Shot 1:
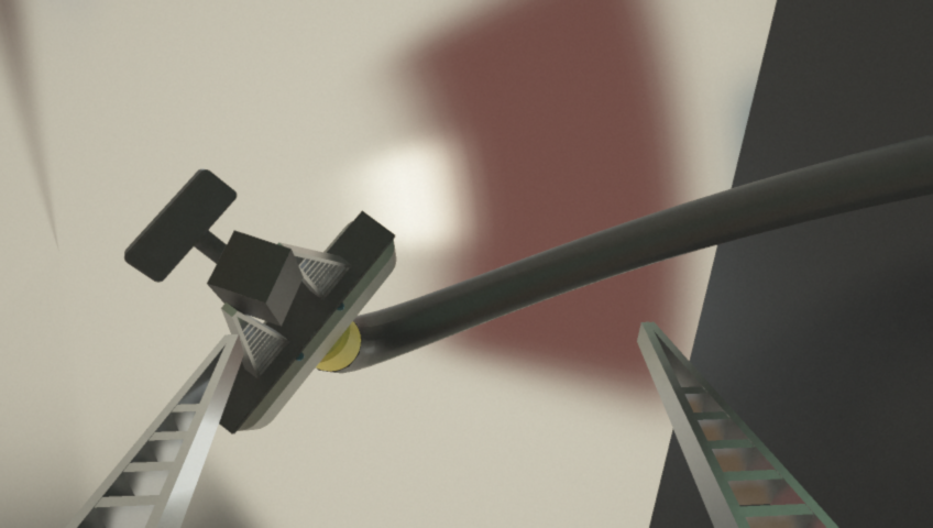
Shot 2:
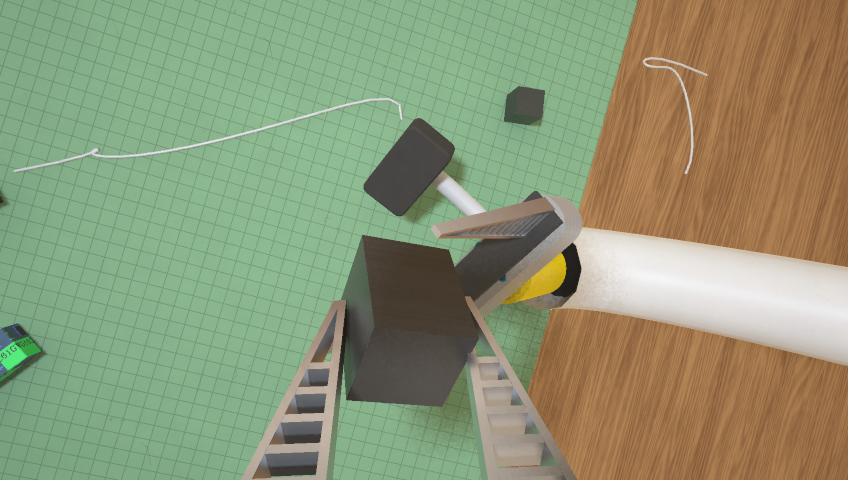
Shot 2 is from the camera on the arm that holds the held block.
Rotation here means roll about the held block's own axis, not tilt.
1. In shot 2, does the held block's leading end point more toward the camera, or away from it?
away
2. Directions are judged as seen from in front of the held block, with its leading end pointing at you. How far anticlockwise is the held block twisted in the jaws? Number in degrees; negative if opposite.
19
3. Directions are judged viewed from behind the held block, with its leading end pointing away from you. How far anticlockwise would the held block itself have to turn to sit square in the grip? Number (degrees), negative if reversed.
19
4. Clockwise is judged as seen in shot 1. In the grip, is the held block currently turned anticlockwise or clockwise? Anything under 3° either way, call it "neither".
anticlockwise
